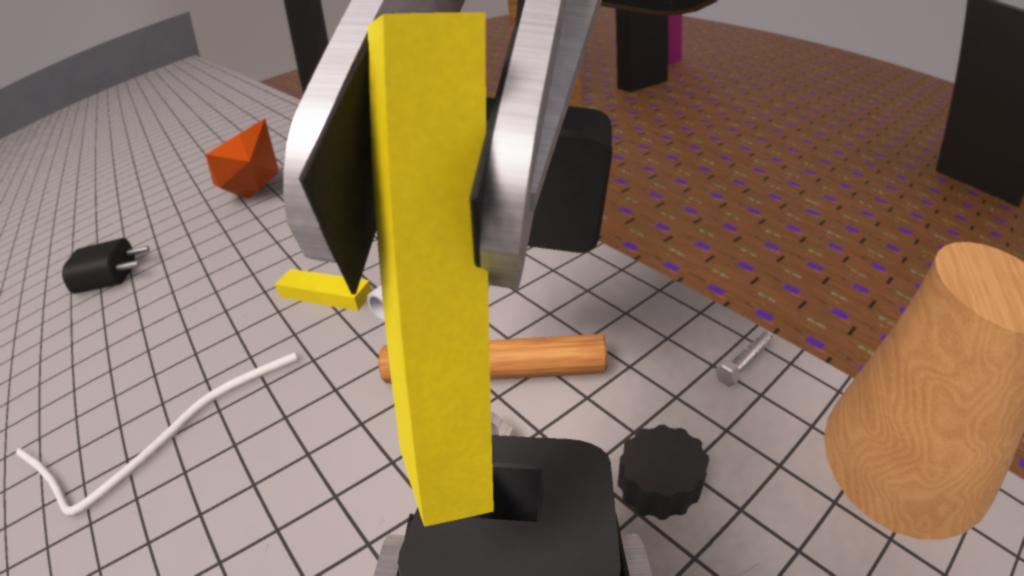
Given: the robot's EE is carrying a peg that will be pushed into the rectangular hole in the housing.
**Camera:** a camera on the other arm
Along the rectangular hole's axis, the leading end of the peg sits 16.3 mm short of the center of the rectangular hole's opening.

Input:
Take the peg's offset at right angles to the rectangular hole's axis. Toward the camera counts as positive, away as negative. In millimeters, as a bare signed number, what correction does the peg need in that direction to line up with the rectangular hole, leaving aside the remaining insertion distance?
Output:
-20.4
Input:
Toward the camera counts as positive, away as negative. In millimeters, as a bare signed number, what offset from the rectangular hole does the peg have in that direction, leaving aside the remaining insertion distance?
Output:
20.4
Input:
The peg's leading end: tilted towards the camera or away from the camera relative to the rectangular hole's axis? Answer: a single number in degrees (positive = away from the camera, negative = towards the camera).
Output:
7.9
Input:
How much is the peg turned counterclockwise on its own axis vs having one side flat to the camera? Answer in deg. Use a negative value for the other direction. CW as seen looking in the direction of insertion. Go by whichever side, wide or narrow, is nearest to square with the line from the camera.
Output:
10.5
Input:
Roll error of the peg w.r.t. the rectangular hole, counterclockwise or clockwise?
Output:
Counterclockwise
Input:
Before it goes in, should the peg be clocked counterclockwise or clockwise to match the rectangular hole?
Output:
clockwise
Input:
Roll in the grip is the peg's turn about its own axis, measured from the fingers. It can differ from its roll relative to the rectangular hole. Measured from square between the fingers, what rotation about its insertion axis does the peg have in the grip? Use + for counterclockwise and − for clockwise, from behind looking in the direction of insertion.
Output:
25.8°
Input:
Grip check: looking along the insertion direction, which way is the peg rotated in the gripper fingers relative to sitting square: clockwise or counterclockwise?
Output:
Counterclockwise
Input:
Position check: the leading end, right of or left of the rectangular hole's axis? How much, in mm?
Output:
Left, 10.1 mm
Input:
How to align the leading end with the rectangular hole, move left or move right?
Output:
Right
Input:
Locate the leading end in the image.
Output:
(443, 479)
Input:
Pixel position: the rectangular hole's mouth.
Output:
(512, 490)
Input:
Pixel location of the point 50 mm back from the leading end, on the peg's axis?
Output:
(419, 56)
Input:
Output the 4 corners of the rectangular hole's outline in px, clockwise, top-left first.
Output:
(491, 463), (542, 466), (536, 519), (479, 515)
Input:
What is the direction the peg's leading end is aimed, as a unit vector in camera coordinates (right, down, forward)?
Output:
[0.00, 0.92, 0.39]
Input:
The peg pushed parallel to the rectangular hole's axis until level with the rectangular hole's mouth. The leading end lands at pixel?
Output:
(449, 570)
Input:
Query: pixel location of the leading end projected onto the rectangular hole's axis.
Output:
(513, 406)
